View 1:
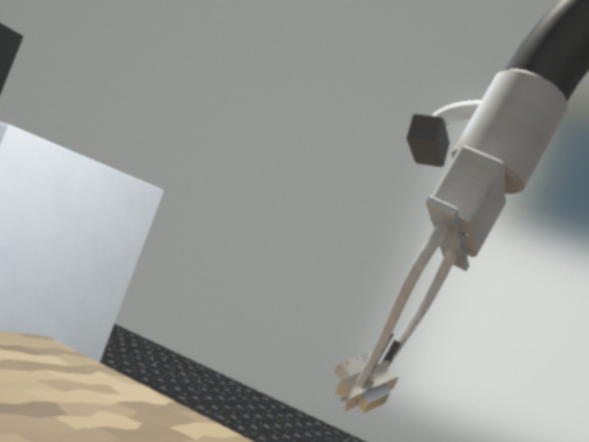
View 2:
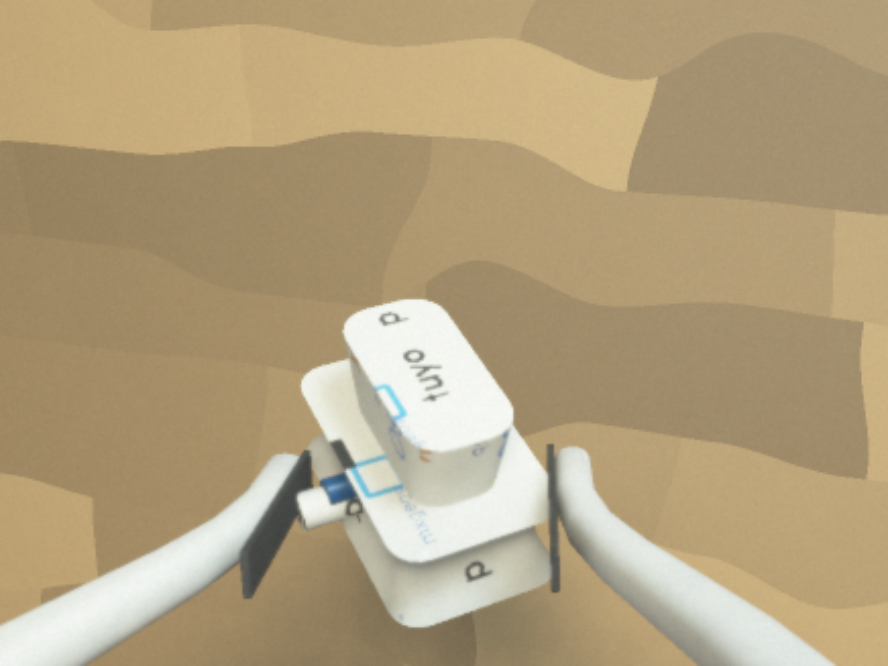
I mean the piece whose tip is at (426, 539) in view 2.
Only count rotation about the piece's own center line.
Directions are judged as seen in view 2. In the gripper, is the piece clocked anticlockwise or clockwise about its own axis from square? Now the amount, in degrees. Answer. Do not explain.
Anticlockwise, 26°
